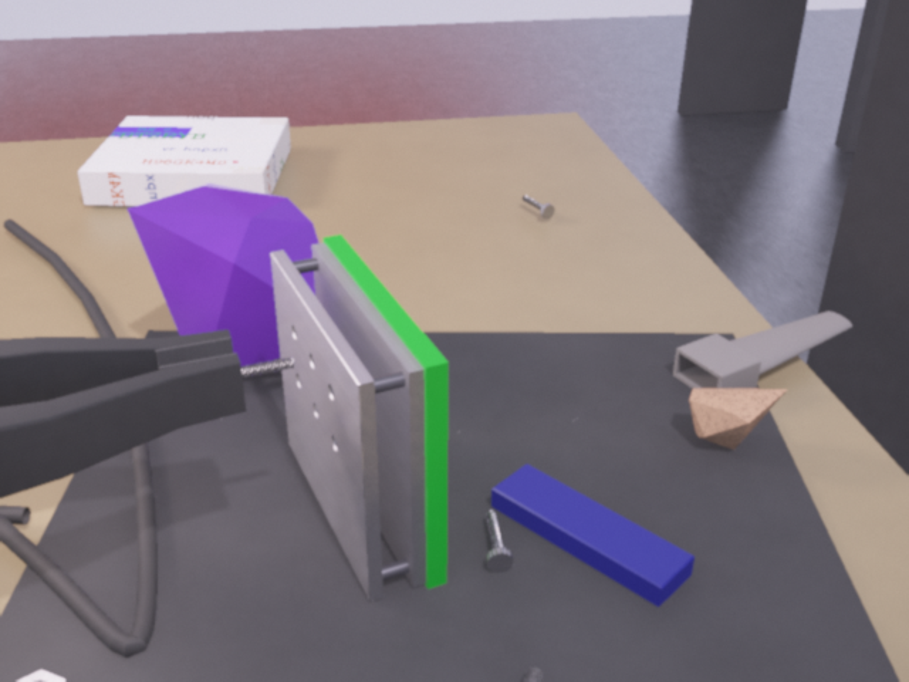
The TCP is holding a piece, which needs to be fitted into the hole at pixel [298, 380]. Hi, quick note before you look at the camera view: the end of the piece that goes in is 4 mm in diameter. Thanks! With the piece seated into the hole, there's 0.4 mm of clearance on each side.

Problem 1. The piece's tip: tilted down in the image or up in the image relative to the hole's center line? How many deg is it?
2 degrees down

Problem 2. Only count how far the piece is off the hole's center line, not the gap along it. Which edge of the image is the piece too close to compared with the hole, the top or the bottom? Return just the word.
top

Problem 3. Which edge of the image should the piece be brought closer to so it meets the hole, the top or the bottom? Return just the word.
bottom

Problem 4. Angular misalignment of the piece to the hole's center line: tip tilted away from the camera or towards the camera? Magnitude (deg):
Hard to tell from this view: probably between 30 degrees towards and 2 degrees away. I'd look again from closer, or from another side.

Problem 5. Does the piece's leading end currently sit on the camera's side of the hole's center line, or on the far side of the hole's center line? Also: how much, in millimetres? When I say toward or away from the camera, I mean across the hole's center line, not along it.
Unclear from this view: somewhere between 48.0 mm to the camera's side and 37.0 mm to the camera's side. A closer look or another angle would help.

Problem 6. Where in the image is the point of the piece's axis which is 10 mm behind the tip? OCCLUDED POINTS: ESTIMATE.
[262, 368]

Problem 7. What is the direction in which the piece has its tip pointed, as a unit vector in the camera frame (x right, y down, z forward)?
[0.93, -0.18, 0.31]

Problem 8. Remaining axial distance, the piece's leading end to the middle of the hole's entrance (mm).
9.7 mm
